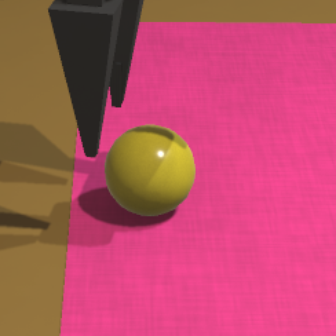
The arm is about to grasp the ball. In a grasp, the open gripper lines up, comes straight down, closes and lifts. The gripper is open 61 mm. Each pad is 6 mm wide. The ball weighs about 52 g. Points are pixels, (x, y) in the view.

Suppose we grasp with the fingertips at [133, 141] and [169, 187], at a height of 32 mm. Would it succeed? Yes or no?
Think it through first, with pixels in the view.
Way in: clear.
The fingers overlap it by 23 mm from their tips.
Width at the pads: 53 mm
Once gripped, the pads press on it about 10° from head-on.
Weight: about 52 g
Center of mass: [149, 170], 1 mm horizontally from the middle of where it's gripped
The pads can hold that.
Answer: Yes
